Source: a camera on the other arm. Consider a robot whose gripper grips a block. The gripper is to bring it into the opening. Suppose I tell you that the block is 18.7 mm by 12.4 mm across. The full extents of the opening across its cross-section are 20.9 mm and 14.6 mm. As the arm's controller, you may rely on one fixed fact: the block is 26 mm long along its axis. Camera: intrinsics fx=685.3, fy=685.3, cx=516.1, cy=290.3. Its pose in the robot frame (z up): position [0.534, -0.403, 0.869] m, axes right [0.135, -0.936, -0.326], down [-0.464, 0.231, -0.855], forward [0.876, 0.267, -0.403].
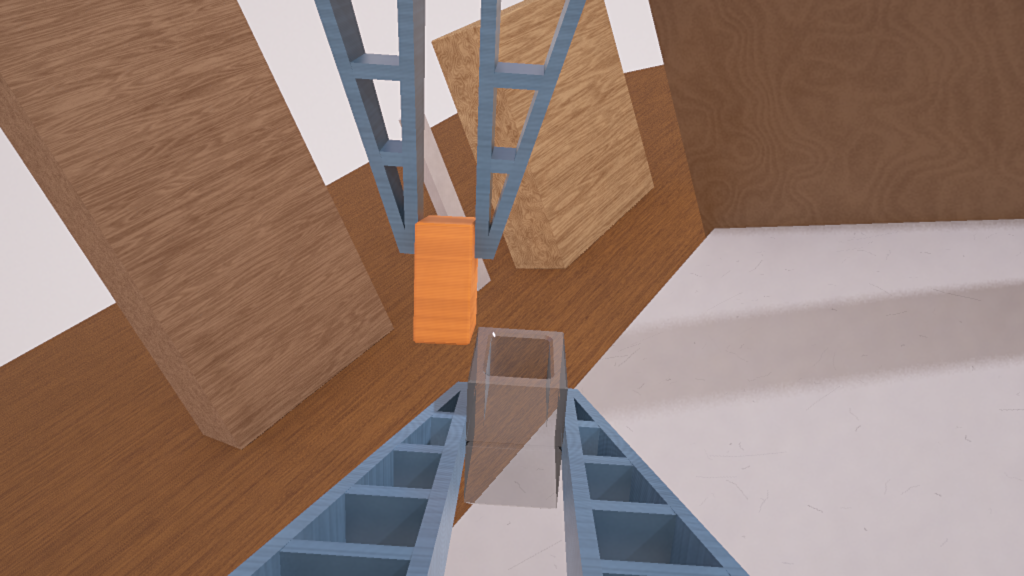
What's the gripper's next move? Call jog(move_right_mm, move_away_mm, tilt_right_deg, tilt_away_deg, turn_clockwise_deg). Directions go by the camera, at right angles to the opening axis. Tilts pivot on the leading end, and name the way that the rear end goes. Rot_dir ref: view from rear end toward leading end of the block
jog(17.3, -0.3, 0, -11, 0)
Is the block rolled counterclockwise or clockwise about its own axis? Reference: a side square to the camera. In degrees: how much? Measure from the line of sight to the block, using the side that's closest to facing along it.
Clockwise, 7°
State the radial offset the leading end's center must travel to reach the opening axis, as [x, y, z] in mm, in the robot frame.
[2.4, -15.9, -6.5]
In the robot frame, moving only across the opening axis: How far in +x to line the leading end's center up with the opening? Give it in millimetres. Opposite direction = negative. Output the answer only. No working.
2
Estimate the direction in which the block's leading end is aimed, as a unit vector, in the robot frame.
[-0.29, 0.32, -0.90]
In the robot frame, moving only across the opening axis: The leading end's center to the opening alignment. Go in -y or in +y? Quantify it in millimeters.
-y, 16 mm
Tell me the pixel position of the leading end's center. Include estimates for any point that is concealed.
(446, 333)
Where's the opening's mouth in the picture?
(519, 354)
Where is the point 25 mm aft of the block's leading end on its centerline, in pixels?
(448, 226)
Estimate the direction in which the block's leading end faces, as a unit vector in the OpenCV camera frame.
[-0.04, 0.98, 0.20]
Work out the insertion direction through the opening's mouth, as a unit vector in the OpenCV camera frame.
[-0.05, 0.93, 0.38]
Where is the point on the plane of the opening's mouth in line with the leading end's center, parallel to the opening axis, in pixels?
(445, 351)
